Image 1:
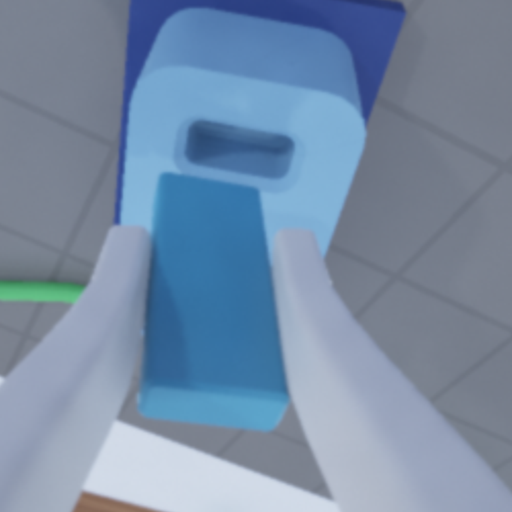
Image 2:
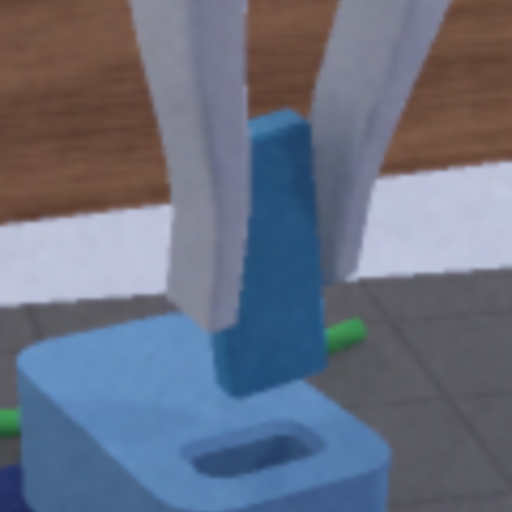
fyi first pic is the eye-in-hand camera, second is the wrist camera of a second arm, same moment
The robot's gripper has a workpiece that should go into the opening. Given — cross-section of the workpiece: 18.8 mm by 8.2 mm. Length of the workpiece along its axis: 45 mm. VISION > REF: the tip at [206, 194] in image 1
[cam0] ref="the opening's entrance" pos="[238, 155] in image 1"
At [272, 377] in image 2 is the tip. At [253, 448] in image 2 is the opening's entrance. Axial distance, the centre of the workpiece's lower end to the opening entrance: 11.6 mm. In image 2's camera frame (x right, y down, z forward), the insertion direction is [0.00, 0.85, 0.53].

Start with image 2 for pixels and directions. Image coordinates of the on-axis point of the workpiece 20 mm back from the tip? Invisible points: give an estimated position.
[262, 272]
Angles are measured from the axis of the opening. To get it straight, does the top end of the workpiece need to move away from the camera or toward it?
Away
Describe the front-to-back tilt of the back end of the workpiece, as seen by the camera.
Leaning toward the camera
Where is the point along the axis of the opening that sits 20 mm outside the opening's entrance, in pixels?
[255, 343]
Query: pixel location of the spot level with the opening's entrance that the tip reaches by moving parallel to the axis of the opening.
[270, 437]
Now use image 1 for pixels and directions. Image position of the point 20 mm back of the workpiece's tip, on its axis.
[209, 271]
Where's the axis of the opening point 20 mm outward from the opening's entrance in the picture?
[230, 219]
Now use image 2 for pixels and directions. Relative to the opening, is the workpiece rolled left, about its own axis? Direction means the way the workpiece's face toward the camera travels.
yes
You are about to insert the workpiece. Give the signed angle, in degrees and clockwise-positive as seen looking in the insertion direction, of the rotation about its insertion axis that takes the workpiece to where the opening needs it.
-5°
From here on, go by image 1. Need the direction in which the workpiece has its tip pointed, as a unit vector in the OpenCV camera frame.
[-0.02, -0.62, 0.79]
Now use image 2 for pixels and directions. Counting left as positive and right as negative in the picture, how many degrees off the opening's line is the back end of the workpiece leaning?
6°
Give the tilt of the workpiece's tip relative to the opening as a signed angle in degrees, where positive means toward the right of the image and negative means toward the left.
+6°
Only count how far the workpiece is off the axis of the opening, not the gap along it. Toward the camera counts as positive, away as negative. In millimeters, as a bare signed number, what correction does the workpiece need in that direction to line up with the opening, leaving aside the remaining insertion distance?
4.3
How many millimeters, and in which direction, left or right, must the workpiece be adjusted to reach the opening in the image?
3.0 mm, left
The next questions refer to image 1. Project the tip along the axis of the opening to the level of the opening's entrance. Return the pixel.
[212, 160]
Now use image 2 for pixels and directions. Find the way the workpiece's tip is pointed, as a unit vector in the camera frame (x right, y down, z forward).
[0.11, 0.81, 0.58]
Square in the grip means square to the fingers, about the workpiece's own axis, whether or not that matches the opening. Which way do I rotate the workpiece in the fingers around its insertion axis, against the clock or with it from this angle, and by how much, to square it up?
Against the clock, 12°
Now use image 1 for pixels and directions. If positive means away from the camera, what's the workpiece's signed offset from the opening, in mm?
+1.9 mm
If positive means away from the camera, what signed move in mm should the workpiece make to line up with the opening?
-1.9 mm
